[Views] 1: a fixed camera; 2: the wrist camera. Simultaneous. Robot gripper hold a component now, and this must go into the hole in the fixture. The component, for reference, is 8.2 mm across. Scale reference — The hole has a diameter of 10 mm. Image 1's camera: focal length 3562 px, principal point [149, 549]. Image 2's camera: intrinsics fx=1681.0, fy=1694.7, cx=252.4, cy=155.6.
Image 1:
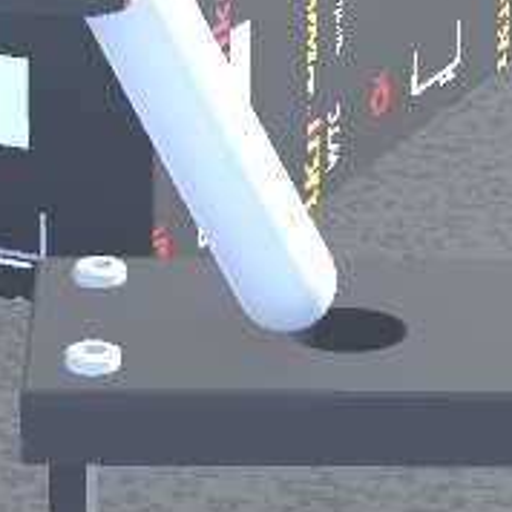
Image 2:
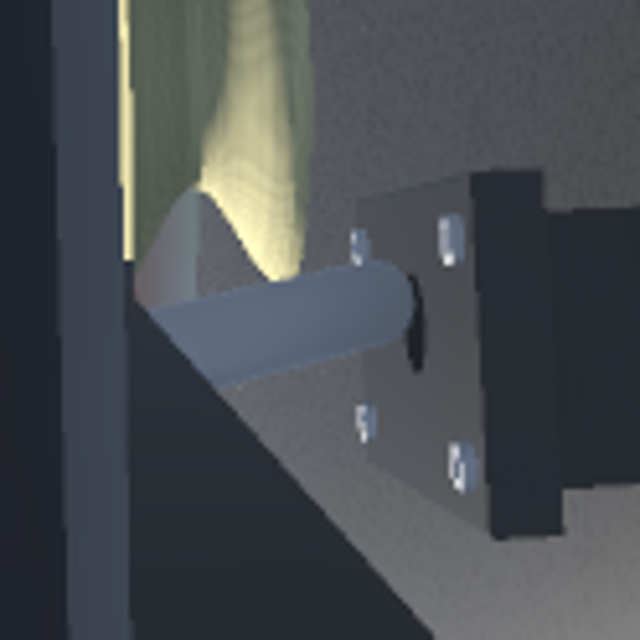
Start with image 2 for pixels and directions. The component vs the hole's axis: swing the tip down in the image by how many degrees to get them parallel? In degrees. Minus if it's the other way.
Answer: 8.6

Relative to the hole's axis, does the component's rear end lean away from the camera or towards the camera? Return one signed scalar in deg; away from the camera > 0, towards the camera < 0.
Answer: -28.4

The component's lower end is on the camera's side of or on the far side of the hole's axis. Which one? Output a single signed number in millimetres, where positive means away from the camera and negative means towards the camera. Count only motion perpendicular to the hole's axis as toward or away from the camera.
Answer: -3.2

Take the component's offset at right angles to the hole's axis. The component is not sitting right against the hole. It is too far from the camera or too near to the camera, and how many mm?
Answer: Too near to the camera, by 3.2 mm.

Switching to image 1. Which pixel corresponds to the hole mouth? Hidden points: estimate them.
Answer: [346, 329]

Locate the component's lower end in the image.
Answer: [308, 323]

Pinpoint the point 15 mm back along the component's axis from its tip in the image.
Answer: [220, 160]

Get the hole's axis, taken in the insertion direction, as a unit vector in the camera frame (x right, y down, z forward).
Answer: [0.00, 0.91, 0.42]

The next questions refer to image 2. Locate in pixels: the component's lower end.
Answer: [403, 295]

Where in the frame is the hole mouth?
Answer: [414, 323]

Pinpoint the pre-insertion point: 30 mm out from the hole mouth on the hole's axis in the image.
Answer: [109, 339]

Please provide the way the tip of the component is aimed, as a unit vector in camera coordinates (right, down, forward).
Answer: [0.80, -0.13, 0.58]

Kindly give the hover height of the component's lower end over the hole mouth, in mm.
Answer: 1.6

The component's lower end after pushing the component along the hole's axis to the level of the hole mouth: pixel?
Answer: [419, 294]

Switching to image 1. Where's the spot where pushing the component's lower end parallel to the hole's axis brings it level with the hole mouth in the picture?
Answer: [308, 342]

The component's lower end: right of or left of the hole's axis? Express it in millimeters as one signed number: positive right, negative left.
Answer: -3.0

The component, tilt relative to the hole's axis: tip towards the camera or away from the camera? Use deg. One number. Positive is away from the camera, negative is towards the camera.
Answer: -7.7

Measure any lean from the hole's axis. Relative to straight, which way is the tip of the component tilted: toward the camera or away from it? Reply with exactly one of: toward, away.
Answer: toward
